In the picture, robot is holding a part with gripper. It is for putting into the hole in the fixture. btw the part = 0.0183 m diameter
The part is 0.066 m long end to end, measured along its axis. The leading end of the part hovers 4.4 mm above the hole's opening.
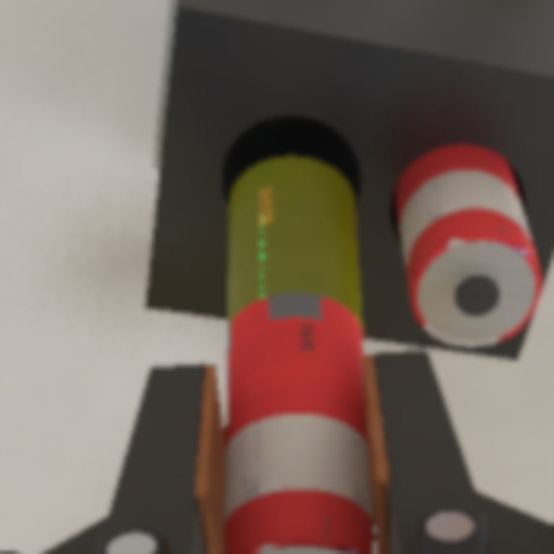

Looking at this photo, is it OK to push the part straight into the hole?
Not yet. Tilt the part's back end 14° nearer to the camera, pivoting on its tip. Shift the part 1.4 mm nearer to the camera. Then push it straight in.
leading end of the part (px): (292, 204)
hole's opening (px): (291, 181)
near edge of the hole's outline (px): (289, 114)
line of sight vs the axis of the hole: 28°
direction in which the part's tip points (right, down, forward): [-0.06, -0.83, 0.56]
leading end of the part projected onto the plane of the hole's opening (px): (292, 190)
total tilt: 14°
